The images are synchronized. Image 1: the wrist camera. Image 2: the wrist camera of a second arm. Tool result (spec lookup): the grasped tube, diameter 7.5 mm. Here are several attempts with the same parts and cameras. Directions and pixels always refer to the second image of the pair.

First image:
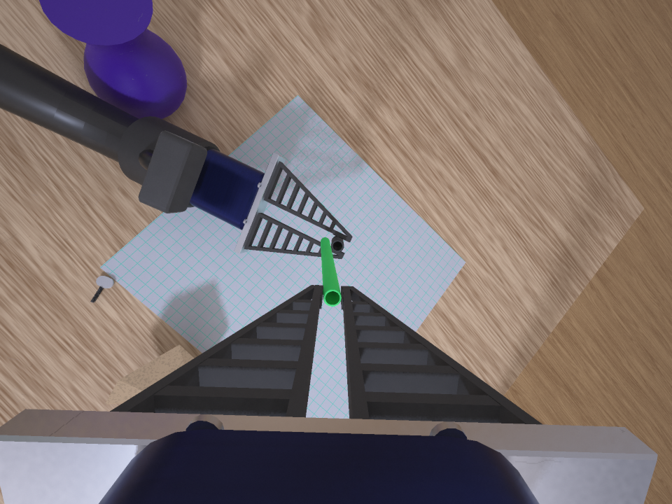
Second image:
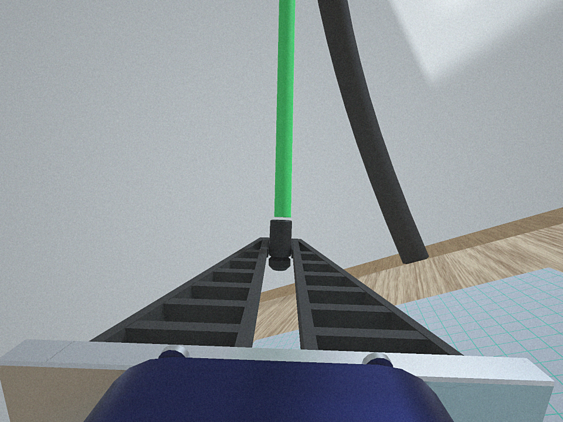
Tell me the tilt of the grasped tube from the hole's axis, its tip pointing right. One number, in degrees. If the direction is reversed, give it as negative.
1

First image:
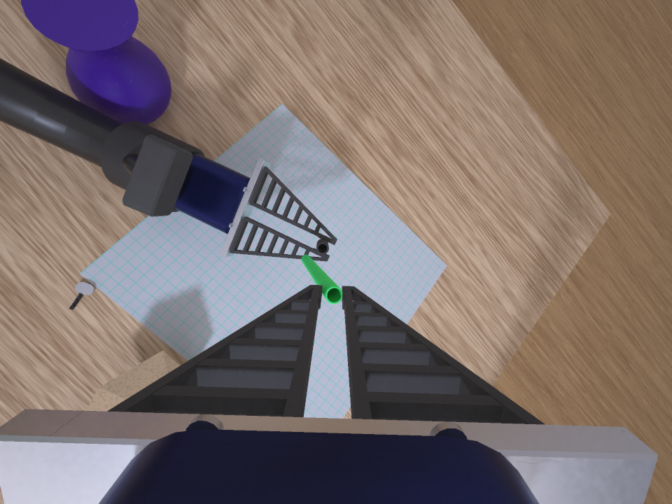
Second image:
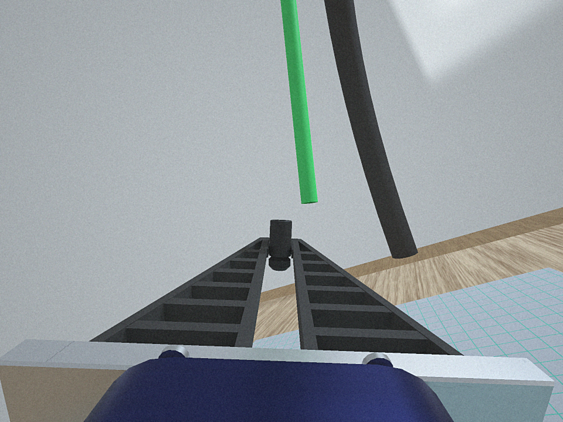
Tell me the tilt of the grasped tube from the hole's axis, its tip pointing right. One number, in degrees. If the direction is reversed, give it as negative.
8

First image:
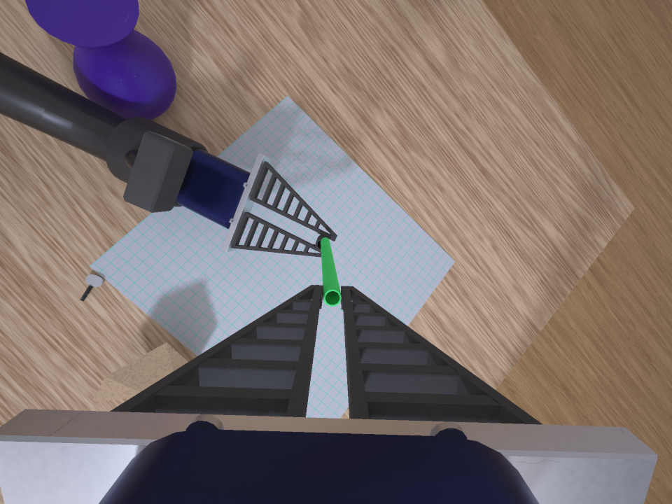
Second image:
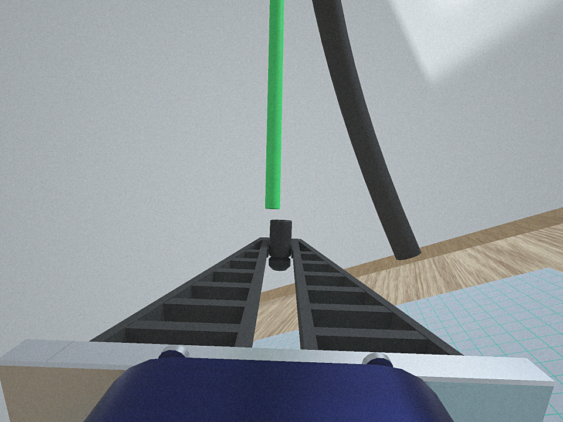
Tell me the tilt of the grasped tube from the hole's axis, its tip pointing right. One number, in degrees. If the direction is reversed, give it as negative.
1

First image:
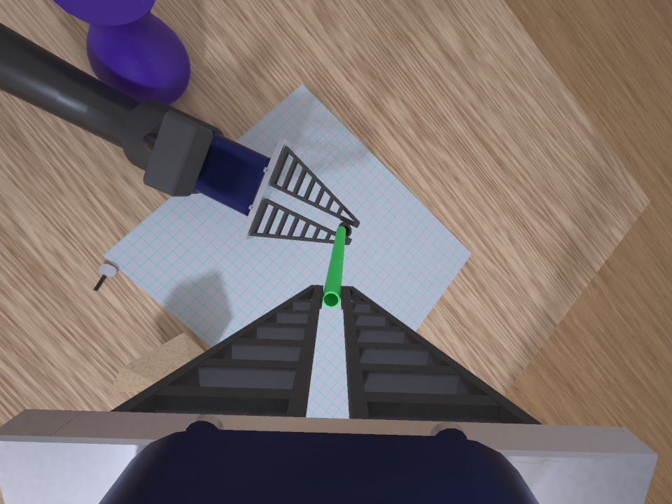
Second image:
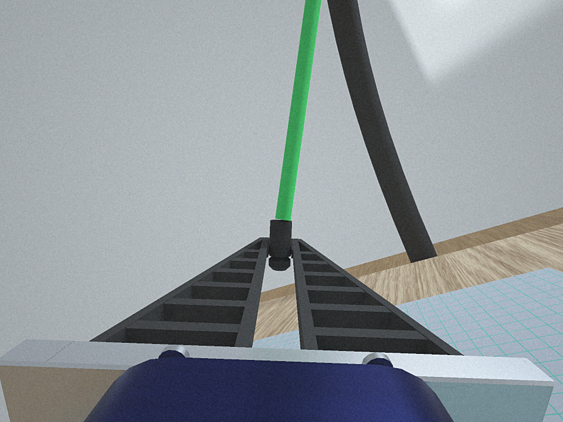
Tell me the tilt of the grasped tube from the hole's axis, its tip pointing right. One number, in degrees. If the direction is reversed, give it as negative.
-6

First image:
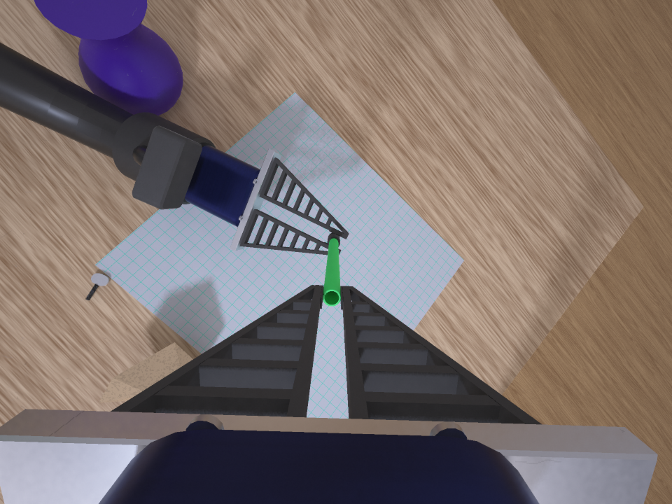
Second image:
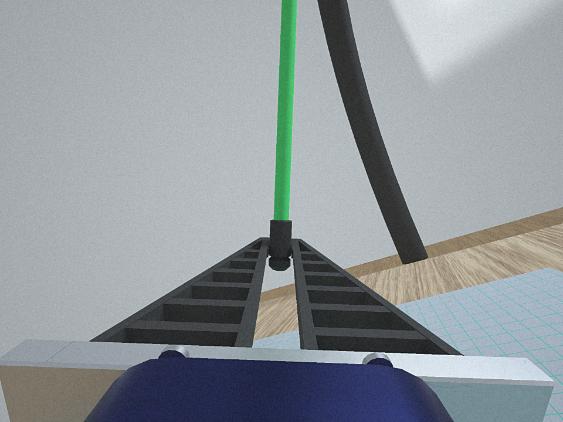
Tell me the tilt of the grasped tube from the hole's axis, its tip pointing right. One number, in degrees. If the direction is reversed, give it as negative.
0
